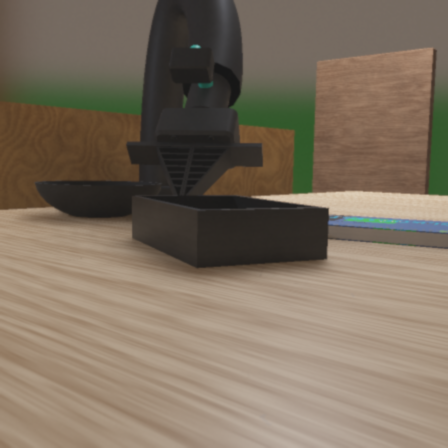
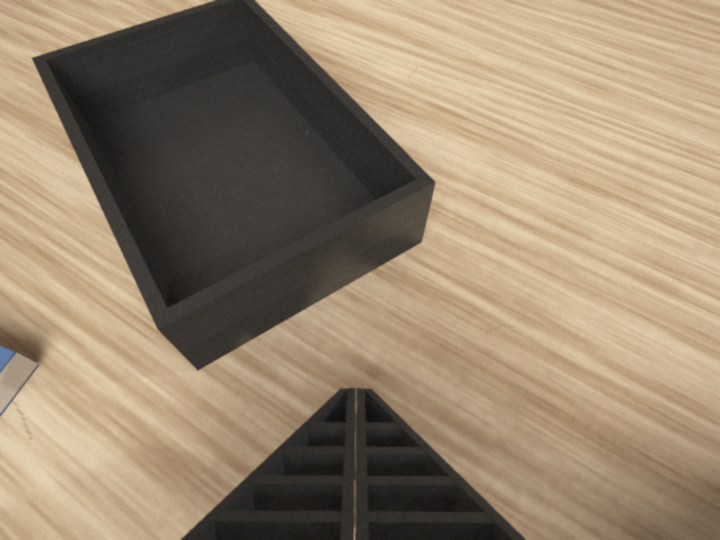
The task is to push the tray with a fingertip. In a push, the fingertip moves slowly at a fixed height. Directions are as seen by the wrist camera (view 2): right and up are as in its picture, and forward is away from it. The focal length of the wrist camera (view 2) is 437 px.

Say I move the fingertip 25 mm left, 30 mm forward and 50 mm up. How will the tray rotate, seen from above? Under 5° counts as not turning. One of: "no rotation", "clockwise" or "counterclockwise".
no rotation

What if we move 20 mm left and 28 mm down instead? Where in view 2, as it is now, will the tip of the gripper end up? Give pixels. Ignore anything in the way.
(271, 530)

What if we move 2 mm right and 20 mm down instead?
(366, 499)
